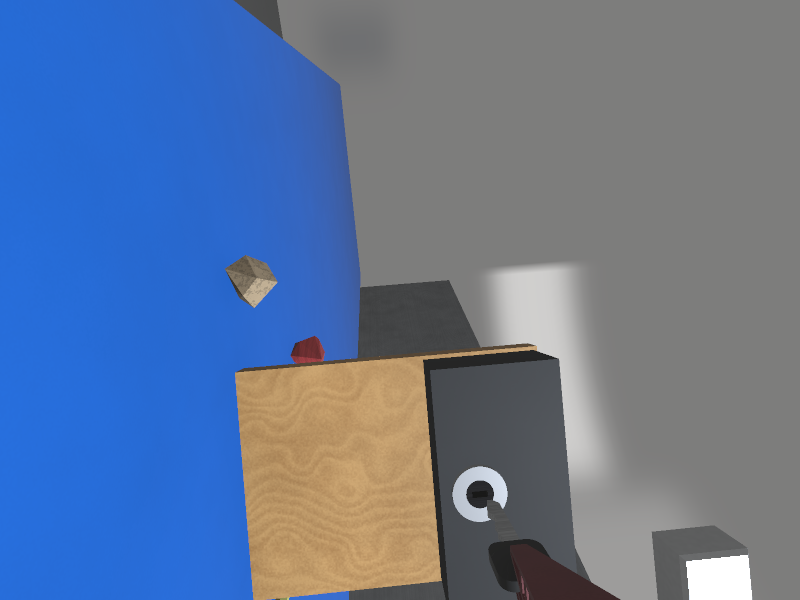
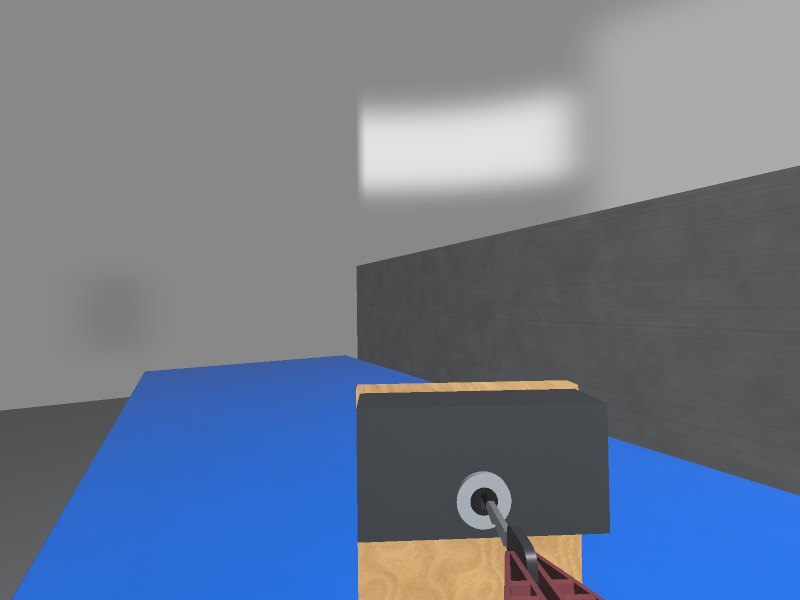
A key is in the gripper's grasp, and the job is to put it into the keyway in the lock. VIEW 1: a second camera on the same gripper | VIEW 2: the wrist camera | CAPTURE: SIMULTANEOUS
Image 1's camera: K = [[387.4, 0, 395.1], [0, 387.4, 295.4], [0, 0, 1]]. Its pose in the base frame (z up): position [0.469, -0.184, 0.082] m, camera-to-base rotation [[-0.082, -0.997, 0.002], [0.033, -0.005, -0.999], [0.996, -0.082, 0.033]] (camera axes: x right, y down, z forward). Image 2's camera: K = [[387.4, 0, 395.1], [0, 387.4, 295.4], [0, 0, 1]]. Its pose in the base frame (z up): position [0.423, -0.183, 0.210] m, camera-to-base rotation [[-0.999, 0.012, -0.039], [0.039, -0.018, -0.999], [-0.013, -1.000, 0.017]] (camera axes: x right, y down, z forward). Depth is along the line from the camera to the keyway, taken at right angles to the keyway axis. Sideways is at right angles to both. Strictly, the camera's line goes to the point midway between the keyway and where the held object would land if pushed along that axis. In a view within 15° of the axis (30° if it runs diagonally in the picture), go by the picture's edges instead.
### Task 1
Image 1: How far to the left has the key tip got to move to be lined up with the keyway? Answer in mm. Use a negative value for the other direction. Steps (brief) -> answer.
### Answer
Leading end at [489, 502], keyway at [480, 494]
Gap along the axis ≈ 7.6 mm
Pushed straight in, it lands at [485, 493]
Its miss has a component of 4.6 px to the right
Scale that way ≈ 2.19 px/mm
Offset = 4.6 / 2.19 = 2.1 mm
Answer: +2.1
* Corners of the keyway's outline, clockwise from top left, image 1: [472, 491], [487, 490], [488, 496], [472, 498]
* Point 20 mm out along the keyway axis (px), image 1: [492, 519]
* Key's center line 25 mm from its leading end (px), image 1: [508, 538]
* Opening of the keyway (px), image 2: [484, 501]
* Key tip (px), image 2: [488, 505]
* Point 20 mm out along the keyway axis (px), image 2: [497, 526]
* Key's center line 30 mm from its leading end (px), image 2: [512, 548]
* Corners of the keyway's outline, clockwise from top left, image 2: [480, 493], [487, 493], [487, 509], [481, 509]
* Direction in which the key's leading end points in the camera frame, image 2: [-0.05, 0.02, 1.00]
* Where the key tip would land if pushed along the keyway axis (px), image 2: [484, 496]
